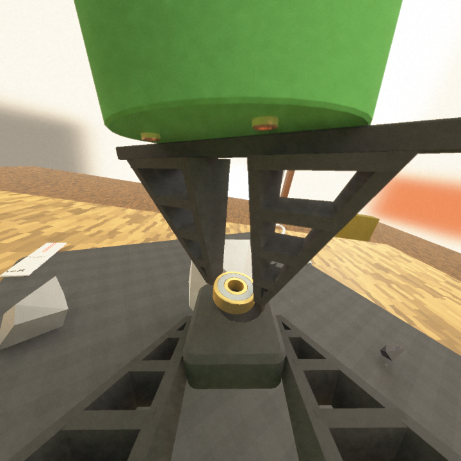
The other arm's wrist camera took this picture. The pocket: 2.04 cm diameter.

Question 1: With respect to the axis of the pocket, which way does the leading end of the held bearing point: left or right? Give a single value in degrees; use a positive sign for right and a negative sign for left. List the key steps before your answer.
Leading end at (233, 295)
10 mm back along its center line: (237, 279)
If it were straight, that would be at (233, 278)
The difference has a component of 3.2 px right
At about 2.22 px/mm, that's 3.2 / 2.22 = 1.4 mm
Its tail end leans asin(1.4 / 10) = 8° that way, so its leading end points left
=> -8

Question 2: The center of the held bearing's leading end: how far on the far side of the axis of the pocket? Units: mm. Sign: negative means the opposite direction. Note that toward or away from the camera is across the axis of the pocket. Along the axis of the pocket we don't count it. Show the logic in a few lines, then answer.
Leading end at (233, 295), pocket at (241, 301)
Gap along the axis ≈ 2.0 mm
Pushed straight in, it lands at (233, 298)
Its miss has a component of 3.0 px away from the camera
Scale that way ≈ 1.6 px/mm
Offset = 3.0 / 1.6 = 1.9 mm
=> 1.9

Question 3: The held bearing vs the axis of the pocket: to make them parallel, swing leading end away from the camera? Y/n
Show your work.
If it were straight, the held bearing would be seen about 47° from end-on
It's seen about 44° from end-on
Its tail end leans 47 - 44 = 3° toward the camera, so its leading end points away from the camera
=> no

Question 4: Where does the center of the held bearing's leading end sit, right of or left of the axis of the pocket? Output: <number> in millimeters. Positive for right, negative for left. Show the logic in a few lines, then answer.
Leading end at (233, 295), pocket at (241, 301)
Gap along the axis ≈ 2.0 mm
Pushed straight in, it lands at (233, 298)
Its miss has a component of 7.1 px left
Scale that way ≈ 2.12 px/mm
Offset = 7.1 / 2.12 = 3.3 mm
=> -3.3
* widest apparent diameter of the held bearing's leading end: 43 px
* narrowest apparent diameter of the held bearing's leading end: 33 px
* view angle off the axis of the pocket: 45°
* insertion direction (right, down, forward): [0.01, 0.93, 0.37]
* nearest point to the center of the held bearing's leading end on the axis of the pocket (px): (241, 298)
